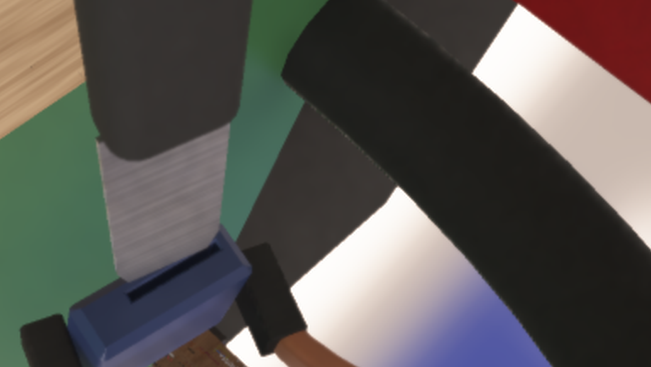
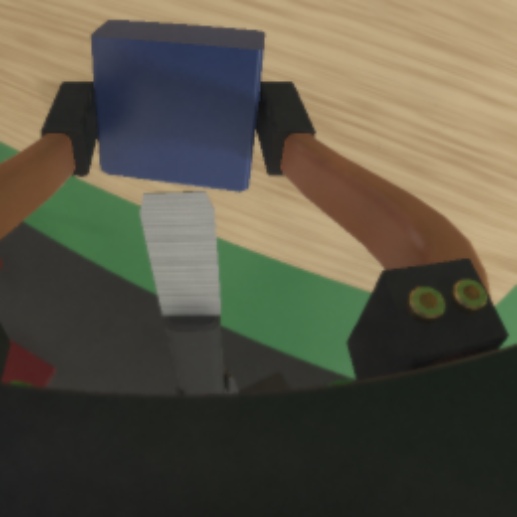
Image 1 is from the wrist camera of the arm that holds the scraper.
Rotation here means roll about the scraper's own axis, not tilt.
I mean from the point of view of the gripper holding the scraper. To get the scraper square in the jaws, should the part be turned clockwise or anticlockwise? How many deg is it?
24.7° clockwise
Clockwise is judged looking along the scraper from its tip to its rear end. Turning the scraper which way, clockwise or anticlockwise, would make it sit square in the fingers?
Anticlockwise
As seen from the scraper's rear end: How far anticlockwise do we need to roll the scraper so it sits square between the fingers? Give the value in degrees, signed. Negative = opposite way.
-24.7
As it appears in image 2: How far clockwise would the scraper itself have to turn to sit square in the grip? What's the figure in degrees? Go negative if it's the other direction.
-24.7
